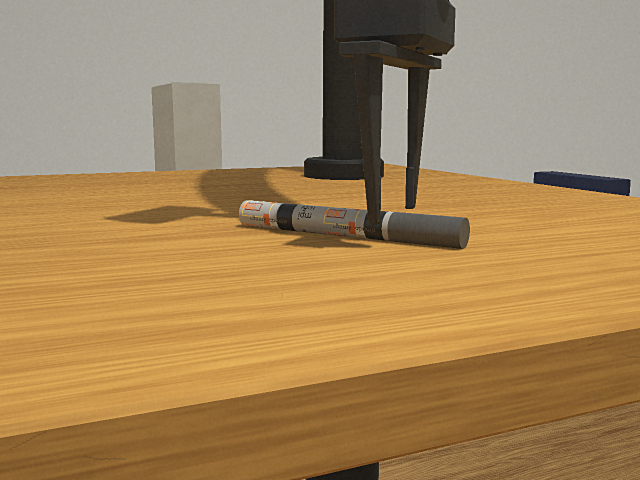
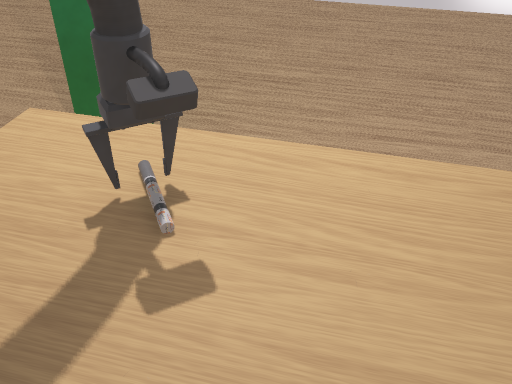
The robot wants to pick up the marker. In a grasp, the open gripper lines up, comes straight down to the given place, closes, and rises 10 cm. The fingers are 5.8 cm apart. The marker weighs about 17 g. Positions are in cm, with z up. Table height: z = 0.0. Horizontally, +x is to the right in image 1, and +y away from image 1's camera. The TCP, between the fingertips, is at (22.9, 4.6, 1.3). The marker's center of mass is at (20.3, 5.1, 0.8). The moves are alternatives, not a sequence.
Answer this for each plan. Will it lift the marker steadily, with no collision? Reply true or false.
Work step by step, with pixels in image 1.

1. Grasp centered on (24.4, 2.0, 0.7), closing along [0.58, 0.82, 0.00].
Open fingertips: (400, 242) and (450, 226)
Their height above the table: 0.7 cm
Way in: clear.
The fingers overlap it by 0.9 cm from their tips.
Width at the pads: 1.5 cm
Once gripped, the pads press on it head-on.
Weight: about 17 g
Center of mass: (346, 222), 5.2 cm horizontally from the middle of where it's gripped
The pads can hold that.
Answer: true

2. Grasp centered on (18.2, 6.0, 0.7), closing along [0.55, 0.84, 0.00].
Open fingertips: (279, 229) and (335, 215)
Their height above the table: 0.7 cm
Way in: clear.
The fingers overlap it by 0.9 cm from their tips.
Width at the pads: 1.5 cm
Once gripped, the pads press on it head-on.
Weight: about 17 g
Center of mass: (346, 222), 2.3 cm horizontally from the middle of where it's gripped
The pads can hold that.
Answer: true
